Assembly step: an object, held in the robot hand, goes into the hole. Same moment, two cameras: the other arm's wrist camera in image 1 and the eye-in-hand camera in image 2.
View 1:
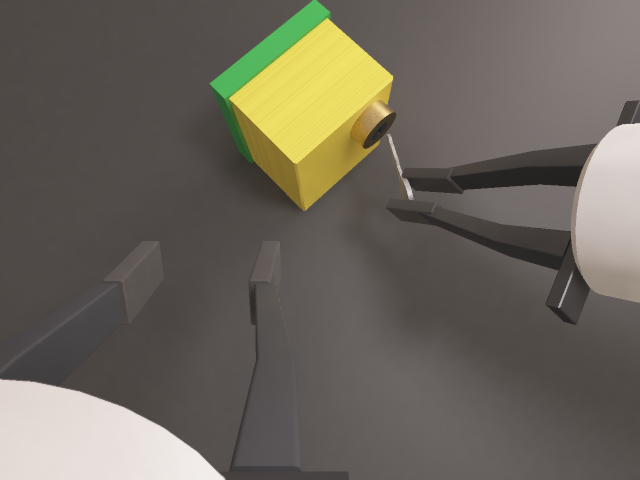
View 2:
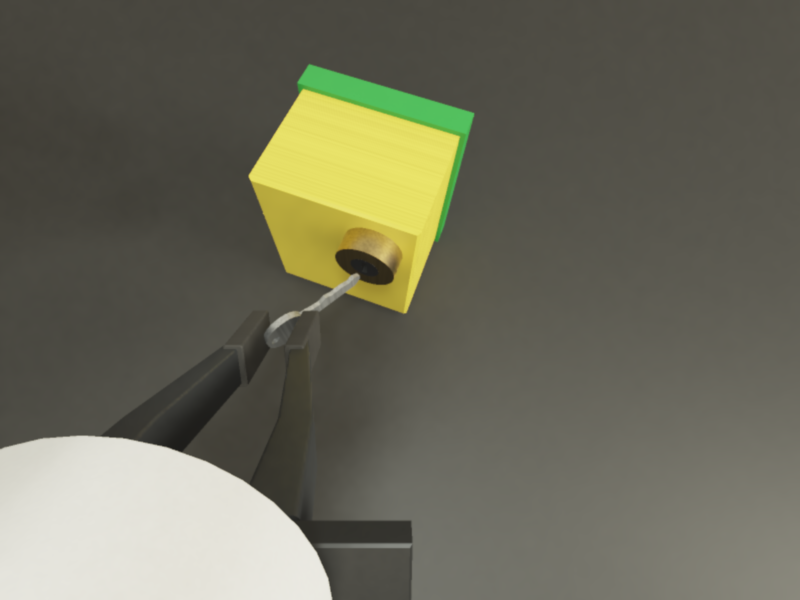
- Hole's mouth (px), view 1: (379, 130)
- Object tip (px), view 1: (388, 134)
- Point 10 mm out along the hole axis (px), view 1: (390, 141)
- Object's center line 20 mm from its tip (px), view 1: (397, 163)
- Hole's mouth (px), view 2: (364, 267)
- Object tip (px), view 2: (358, 275)
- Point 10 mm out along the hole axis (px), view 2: (356, 285)
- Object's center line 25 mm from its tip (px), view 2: (314, 308)
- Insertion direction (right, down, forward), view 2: [0.34, -0.86, 0.38]
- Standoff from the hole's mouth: 7.1 mm
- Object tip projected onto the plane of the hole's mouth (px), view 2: (364, 263)
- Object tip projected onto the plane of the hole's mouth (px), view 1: (380, 127)
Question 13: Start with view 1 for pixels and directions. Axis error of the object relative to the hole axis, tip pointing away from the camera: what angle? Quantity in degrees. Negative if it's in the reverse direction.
12
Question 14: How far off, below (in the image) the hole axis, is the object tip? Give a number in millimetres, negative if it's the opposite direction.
-1.8
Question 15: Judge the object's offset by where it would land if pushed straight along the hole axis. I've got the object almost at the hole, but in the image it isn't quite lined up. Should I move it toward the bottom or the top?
bottom
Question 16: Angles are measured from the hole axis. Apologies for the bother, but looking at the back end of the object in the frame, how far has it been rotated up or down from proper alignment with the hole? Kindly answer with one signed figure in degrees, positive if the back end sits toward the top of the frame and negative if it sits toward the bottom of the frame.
-27°
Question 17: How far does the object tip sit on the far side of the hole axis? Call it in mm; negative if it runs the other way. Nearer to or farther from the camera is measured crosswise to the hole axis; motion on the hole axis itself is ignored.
-4.3
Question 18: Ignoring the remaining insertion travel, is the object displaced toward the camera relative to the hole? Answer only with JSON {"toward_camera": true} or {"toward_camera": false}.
{"toward_camera": true}
